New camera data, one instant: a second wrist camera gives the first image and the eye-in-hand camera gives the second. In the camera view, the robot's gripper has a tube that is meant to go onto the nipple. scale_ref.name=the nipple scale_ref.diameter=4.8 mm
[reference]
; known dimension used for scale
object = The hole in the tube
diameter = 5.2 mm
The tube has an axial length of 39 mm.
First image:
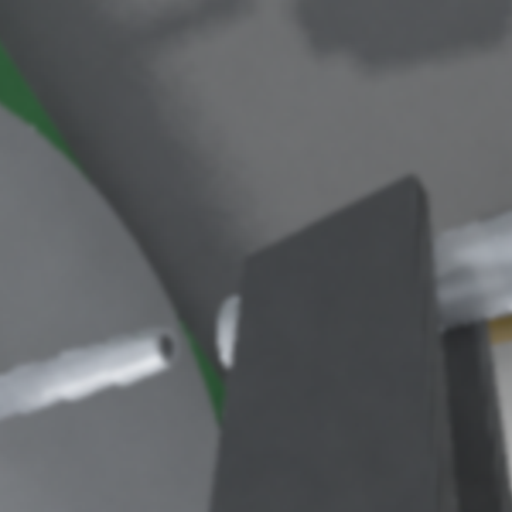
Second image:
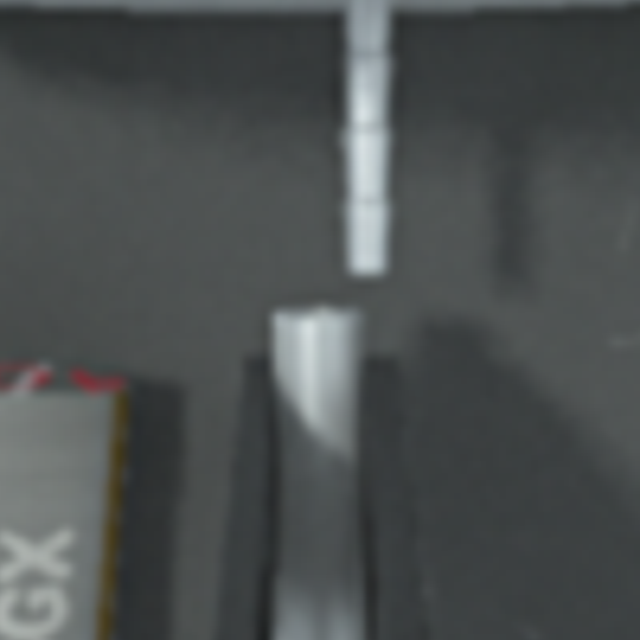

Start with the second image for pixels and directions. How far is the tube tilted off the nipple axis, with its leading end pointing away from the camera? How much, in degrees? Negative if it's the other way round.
+2
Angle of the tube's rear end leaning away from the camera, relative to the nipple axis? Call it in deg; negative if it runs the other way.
-2
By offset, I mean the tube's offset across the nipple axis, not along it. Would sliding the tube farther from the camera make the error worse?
Yes
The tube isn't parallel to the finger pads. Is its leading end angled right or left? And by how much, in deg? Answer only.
1 degree left
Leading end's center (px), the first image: (241, 339)
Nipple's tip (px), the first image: (167, 345)
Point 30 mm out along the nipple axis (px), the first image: (415, 270)
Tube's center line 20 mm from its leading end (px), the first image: (399, 293)
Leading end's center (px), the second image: (318, 313)
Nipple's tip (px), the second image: (368, 270)
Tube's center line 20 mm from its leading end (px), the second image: (320, 522)
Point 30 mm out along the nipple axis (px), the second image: (368, 593)
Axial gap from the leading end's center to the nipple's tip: 4.6 mm
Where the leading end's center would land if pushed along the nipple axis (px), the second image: (318, 265)
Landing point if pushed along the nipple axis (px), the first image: (206, 349)
